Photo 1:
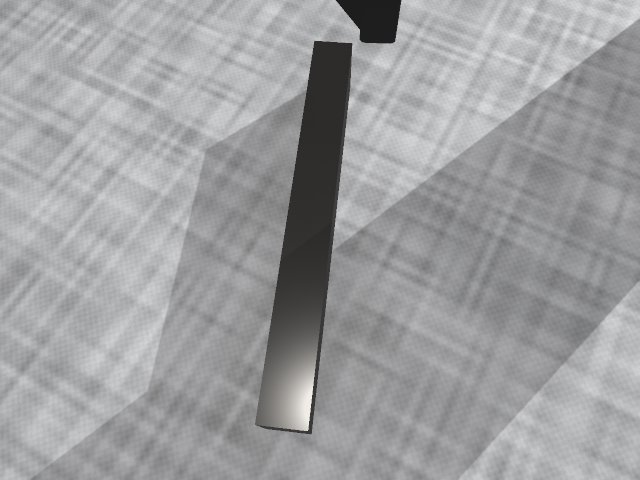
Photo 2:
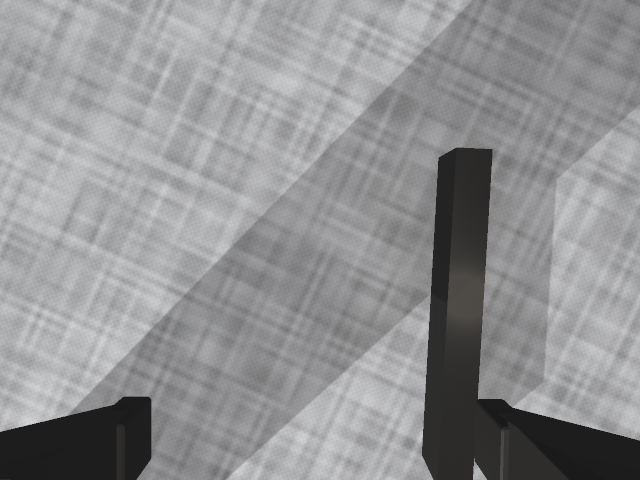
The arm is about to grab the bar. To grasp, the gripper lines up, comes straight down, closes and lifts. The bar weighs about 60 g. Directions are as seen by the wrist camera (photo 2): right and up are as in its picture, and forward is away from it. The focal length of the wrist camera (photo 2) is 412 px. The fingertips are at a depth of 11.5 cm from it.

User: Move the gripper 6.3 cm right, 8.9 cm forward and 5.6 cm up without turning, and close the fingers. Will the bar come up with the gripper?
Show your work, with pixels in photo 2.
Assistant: Open fingertips: [352, 232] and [533, 234]
Their height above the table: 0.6 cm
Way in: clear.
The fingers overlap it by 2.1 cm from their tips.
Width at the pads: 1.6 cm
Once gripped, the pads press on it head-on.
Weight: about 60 g
Center of mass: [454, 314], 3.8 cm horizontally from the middle of where it's gripped
The pads can hold that.
Answer: Yes

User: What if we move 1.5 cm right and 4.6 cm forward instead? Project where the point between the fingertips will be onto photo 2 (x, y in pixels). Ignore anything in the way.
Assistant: [353, 375]

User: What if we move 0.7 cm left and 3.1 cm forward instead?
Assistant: [294, 389]

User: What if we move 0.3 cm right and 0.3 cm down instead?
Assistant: [326, 440]

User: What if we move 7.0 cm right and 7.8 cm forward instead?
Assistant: [466, 352]

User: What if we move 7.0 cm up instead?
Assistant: [313, 179]

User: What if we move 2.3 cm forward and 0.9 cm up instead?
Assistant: [314, 370]
